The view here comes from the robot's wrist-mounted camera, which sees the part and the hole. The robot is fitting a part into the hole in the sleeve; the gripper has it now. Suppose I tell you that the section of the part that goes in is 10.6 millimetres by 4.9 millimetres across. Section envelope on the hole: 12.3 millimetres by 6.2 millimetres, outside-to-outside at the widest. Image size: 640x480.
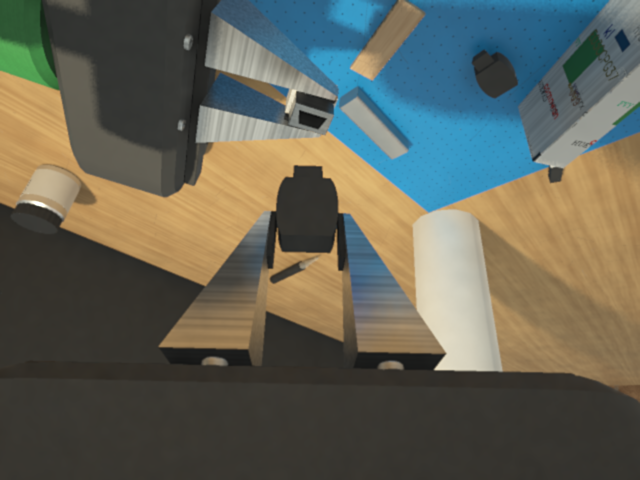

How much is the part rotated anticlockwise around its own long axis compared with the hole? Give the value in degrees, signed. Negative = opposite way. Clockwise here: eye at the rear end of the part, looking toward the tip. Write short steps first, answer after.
Across its tip, its midline runs from (294, 170) to (321, 170)
Matched to the hole, that would run from (295, 167) to (320, 173)
So it's rolled about 17° anticlockwise
Answer: 17
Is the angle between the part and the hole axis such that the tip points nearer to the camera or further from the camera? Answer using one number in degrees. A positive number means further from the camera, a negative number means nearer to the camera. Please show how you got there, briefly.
Tip at (308, 170)
30 mm back along its center line: (306, 232)
If it were straight, that would be at (306, 231)
The difference has a component of 0.9 px further from the camera
At about 2.02 px/mm, that's 0.9 / 2.02 = 0.4 mm
Its rear end leans asin(0.4 / 30) = 1° that way, so its tip points nearer to the camera
Answer: -1
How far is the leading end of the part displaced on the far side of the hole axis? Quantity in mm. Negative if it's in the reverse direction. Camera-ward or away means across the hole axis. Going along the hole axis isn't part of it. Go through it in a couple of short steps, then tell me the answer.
Tip at (308, 170), hole at (310, 120)
Gap along the axis ≈ 27.6 mm
Pushed straight in, it lands at (309, 127)
Its miss has a component of 6.9 px further from the camera
Scale that way ≈ 2.1 px/mm
Offset = 6.9 / 2.1 = 3.3 mm
Answer: 3.3
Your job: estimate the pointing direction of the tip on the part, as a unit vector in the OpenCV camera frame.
[0.01, -0.78, 0.63]
